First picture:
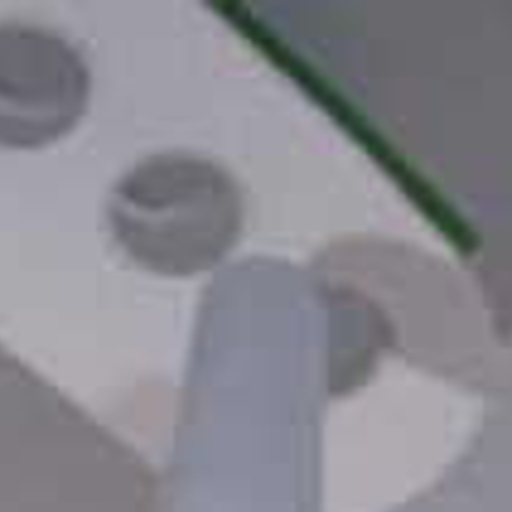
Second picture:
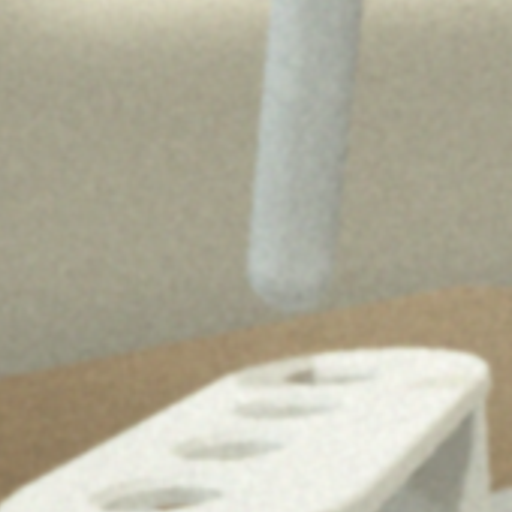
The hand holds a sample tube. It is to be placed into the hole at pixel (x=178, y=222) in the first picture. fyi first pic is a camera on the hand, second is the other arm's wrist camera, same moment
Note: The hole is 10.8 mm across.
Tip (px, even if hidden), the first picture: (263, 290)
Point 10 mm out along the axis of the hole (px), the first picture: (186, 251)
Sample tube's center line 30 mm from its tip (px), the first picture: (244, 487)
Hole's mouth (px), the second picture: (290, 406)
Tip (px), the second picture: (287, 309)
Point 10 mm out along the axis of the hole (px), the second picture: (281, 314)
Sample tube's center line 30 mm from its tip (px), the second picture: (314, 28)
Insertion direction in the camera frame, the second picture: [0.08, 0.96, 0.26]
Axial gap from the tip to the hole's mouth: 9.6 mm
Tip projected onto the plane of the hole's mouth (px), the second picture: (295, 393)
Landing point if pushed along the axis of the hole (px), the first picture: (251, 259)
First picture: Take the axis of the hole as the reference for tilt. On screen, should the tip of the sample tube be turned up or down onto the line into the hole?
down
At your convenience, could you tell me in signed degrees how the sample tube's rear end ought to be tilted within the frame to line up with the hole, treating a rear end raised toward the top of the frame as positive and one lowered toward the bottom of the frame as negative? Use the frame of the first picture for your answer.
+8°
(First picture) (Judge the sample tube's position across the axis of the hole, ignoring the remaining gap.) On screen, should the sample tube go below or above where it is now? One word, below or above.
above
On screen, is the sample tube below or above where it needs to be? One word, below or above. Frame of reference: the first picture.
below
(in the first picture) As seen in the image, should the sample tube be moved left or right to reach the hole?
Left
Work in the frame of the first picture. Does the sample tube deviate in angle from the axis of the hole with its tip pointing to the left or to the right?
Right
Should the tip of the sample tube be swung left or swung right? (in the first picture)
It should be swung left.
